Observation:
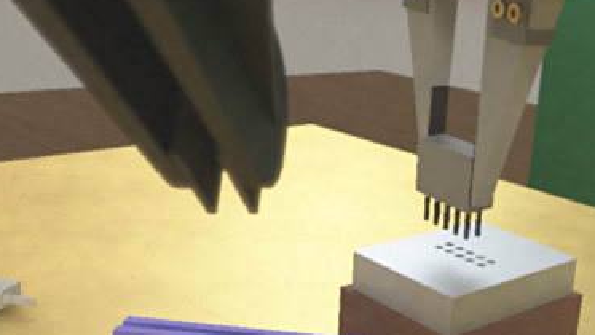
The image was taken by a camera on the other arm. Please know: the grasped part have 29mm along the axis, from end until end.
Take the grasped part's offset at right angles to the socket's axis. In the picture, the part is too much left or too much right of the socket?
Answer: Too much left
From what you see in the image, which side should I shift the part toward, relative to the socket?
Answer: The right
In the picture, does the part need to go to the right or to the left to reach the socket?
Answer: It needs to go to the right.
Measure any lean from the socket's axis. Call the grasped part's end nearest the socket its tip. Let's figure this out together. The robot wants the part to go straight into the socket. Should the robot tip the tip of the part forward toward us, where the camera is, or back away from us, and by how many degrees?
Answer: Forward toward us, 3.0 degrees.
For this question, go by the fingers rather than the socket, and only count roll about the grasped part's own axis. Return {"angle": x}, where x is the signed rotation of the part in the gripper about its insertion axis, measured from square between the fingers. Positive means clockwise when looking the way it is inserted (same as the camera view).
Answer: {"angle": -11.1}
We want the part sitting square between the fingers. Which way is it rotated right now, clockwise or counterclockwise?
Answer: Right now it's rotated counterclockwise, by 11.1°.
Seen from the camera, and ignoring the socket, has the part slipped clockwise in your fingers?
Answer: No
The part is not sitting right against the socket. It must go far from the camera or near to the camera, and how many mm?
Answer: Far from the camera, by 5 mm.
